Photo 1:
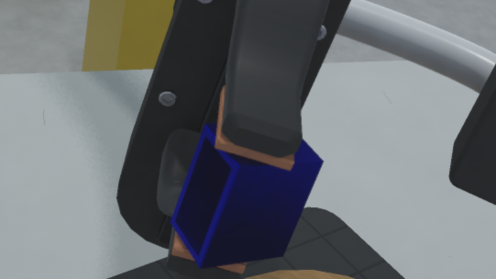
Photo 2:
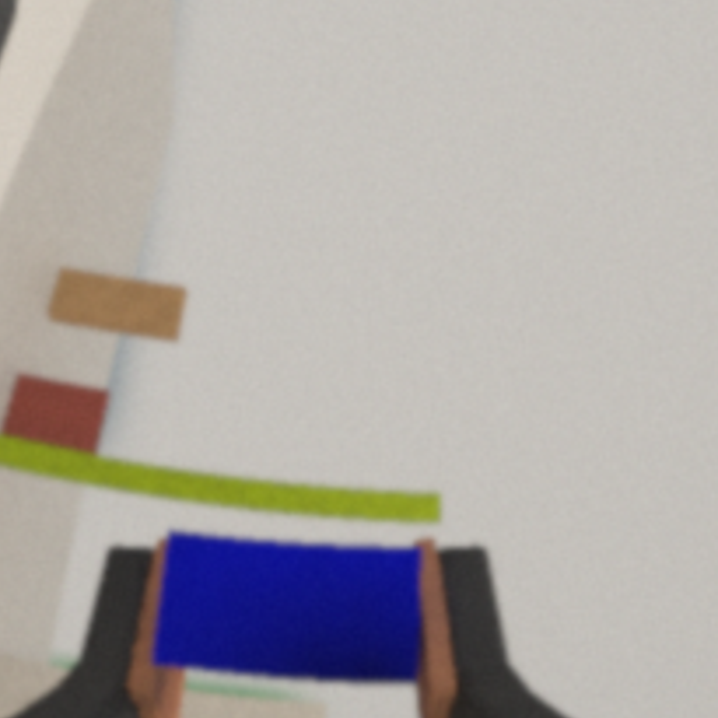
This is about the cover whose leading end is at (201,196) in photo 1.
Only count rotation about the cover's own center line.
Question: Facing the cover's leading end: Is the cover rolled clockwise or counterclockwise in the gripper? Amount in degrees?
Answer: Counterclockwise, 4.2 degrees
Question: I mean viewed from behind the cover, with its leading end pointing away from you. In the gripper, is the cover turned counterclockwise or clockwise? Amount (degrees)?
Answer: Clockwise, 4.2 degrees
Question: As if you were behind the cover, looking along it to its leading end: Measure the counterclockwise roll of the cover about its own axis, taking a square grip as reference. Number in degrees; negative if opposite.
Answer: -4.2
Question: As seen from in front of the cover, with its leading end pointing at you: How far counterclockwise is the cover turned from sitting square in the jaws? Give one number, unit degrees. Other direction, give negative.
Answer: 4.2
